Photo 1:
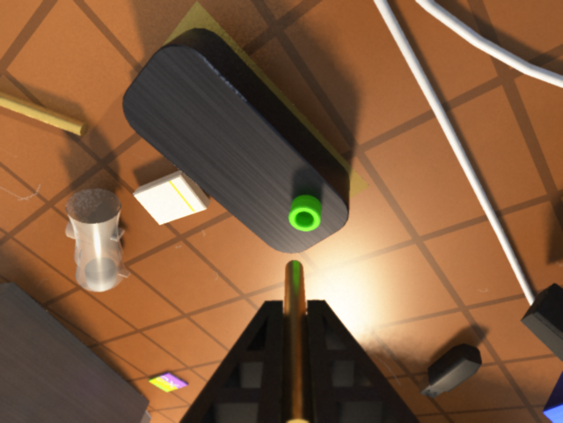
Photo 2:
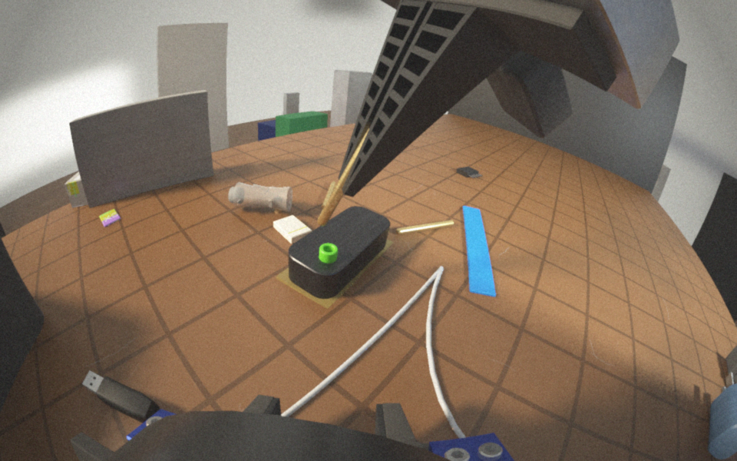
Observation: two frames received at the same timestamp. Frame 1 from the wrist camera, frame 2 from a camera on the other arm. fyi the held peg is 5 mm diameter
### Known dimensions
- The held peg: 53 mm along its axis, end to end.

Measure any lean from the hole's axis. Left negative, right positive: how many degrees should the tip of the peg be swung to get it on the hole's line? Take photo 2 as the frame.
19°
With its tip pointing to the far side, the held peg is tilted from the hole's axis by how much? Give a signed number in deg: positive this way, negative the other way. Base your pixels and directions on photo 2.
4
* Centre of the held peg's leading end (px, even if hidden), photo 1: [294, 264]
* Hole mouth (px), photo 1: [304, 219]
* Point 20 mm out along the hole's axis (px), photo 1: [296, 267]
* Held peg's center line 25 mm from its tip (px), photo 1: [295, 318]
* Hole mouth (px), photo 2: [328, 248]
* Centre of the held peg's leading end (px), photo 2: [320, 224]
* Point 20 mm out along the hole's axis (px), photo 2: [332, 215]
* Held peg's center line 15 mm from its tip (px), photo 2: [333, 201]
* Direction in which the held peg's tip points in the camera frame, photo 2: [-0.49, 0.70, 0.53]
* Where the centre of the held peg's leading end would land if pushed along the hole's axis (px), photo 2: [318, 247]
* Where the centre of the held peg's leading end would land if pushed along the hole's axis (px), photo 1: [300, 232]
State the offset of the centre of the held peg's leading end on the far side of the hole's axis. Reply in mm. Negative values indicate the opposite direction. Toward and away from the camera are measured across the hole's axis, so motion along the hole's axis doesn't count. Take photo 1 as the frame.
5.2
